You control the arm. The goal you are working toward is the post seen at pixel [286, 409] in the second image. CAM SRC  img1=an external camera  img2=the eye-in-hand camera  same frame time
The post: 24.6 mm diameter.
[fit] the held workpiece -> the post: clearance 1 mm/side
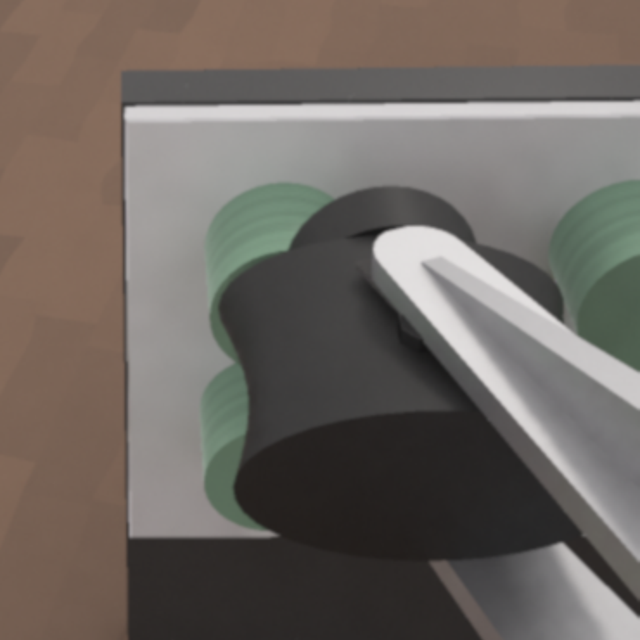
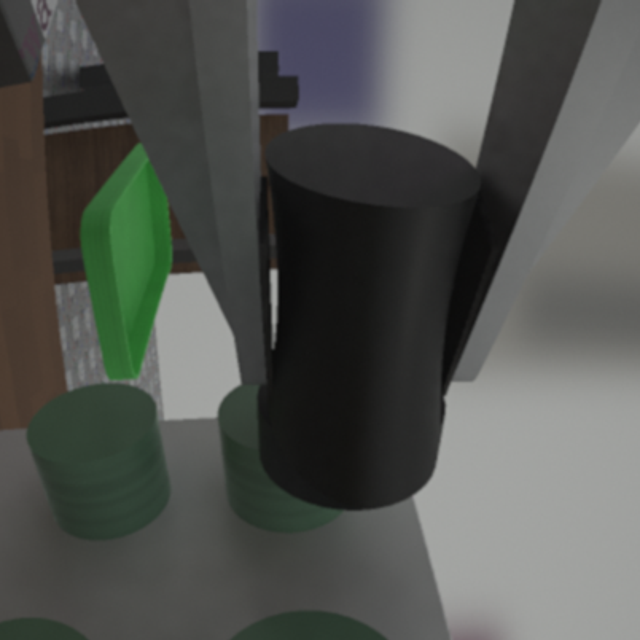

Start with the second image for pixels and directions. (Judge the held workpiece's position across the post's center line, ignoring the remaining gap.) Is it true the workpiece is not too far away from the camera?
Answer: Yes

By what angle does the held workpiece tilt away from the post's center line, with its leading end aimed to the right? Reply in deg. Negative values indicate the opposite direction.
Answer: -1

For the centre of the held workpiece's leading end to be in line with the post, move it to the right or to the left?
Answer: Left

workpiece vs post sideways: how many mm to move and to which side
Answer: 10.4 mm, left
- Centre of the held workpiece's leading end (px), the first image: [379, 266]
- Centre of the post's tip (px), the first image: [289, 315]
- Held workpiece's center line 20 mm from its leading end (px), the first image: [400, 350]
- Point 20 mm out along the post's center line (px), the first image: [302, 401]
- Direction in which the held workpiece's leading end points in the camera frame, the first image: [0.02, -0.60, 0.80]
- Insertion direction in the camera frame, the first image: [0.02, -0.61, 0.79]
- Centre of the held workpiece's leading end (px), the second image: [348, 450]
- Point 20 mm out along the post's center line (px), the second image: [284, 306]
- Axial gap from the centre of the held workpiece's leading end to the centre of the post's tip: 0.4 mm
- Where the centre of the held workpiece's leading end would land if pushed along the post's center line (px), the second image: [348, 452]
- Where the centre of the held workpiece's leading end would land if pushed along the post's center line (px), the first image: [379, 265]
